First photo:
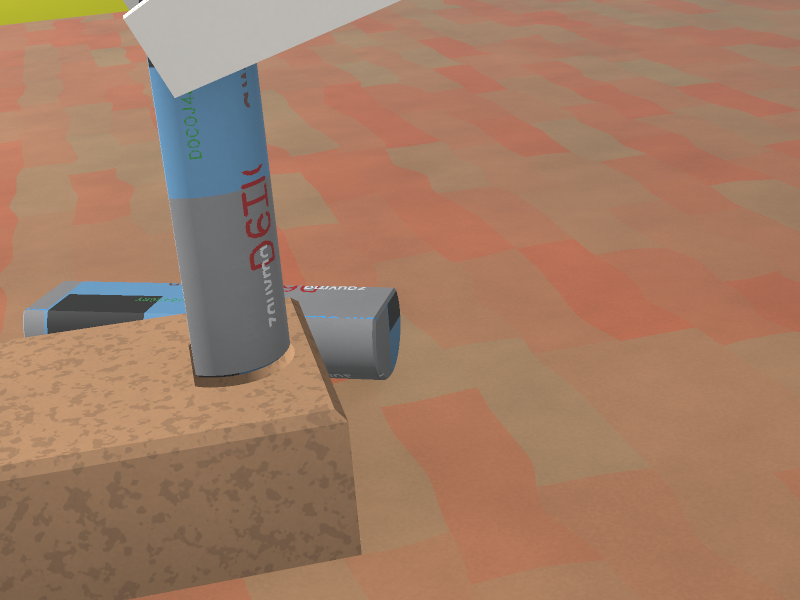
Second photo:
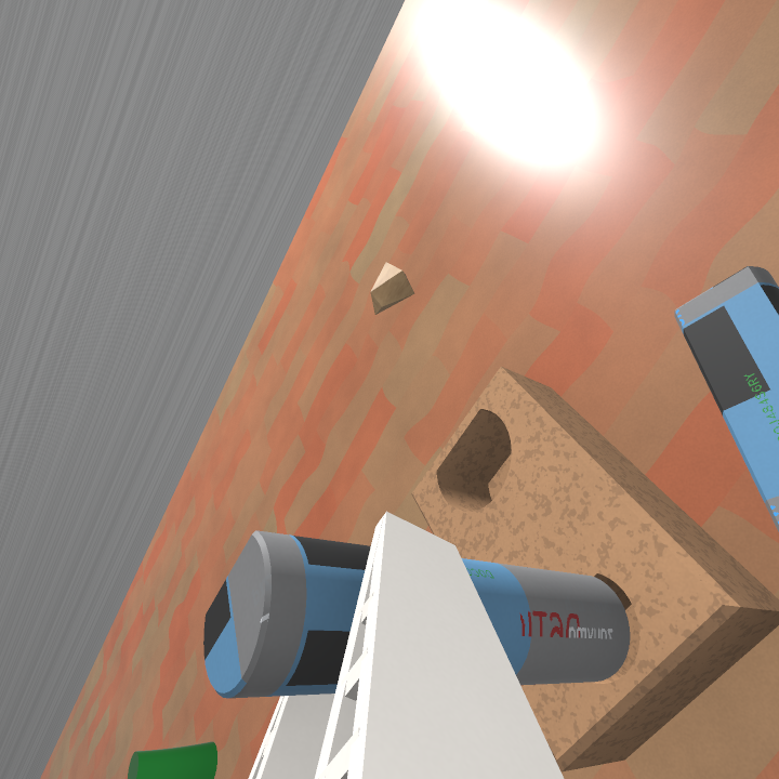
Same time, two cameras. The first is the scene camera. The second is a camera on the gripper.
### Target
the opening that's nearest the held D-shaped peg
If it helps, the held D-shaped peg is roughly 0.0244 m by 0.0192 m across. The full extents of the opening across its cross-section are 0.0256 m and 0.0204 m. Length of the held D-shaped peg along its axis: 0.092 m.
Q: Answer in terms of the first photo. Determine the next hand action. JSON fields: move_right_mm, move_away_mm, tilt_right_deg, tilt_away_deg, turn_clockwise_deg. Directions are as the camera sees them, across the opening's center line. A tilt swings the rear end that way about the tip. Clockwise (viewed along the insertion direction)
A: {"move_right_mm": 0.1, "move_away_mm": 0.4, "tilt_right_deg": 0, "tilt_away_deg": 0, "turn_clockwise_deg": 0}
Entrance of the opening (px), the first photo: (230,358)
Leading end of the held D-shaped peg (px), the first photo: (228,351)
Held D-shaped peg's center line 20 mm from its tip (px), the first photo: (215,256)
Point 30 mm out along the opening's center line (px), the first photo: (209,213)
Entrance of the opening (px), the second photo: (590,625)
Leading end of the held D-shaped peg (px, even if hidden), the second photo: (585,625)
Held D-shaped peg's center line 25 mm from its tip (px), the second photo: (518,622)
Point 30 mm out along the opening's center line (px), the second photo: (509,621)
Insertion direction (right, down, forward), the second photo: [0.80, 0.27, 0.54]
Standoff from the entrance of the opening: 1.7 mm
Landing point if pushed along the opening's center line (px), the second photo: (589,626)
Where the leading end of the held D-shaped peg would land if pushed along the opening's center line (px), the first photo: (229,359)
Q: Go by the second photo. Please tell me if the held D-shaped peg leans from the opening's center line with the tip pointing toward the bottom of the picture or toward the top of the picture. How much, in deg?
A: 0.1 degrees up
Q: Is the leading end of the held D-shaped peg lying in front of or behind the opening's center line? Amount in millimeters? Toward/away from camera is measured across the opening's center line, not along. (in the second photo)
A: 0.4 mm behind
